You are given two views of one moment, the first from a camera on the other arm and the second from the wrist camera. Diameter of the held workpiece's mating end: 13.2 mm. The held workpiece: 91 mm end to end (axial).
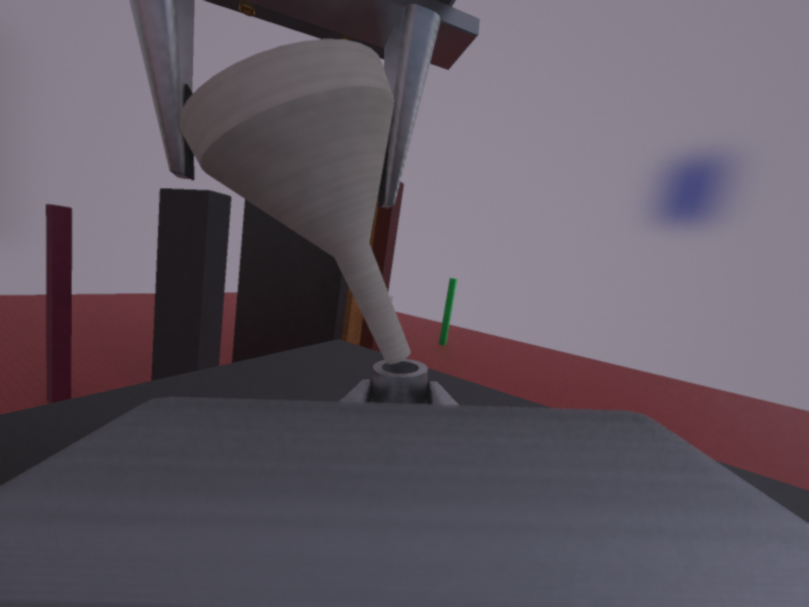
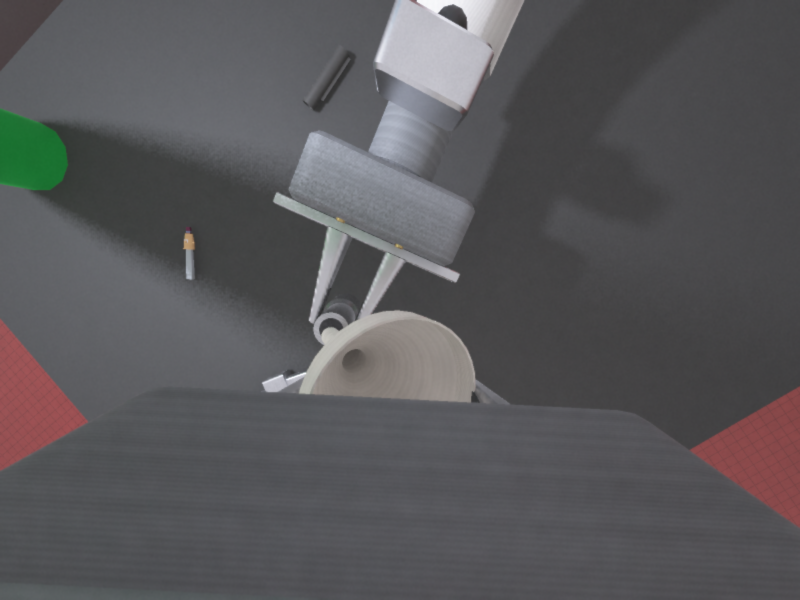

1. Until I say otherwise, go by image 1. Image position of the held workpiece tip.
(397, 356)
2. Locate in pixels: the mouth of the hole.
(400, 367)
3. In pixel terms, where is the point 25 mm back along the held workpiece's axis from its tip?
(373, 299)
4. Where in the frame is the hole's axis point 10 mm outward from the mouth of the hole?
(401, 341)
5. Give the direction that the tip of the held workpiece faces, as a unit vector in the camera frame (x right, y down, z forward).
[0.36, 0.89, 0.28]
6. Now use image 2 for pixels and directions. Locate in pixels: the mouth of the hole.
(331, 329)
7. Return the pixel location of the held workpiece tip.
(330, 335)
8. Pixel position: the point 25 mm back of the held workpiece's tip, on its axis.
(342, 348)
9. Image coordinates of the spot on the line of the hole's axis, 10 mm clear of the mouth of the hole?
(327, 334)
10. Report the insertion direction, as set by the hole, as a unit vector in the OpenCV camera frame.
[-0.03, -0.17, 0.99]
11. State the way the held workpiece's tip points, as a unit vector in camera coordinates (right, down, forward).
[-0.45, -0.16, 0.88]
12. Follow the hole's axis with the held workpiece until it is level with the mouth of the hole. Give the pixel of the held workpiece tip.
(331, 334)
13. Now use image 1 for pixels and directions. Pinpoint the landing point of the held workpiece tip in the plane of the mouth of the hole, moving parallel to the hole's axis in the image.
(397, 364)
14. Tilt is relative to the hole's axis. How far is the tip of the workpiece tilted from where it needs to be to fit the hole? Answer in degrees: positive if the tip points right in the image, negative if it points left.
+23°
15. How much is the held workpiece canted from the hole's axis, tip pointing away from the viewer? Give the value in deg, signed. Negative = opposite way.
10
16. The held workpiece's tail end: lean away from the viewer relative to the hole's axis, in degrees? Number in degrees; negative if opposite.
-10
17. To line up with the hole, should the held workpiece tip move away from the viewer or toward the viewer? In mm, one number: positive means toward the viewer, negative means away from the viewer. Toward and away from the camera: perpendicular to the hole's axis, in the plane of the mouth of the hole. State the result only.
2.5
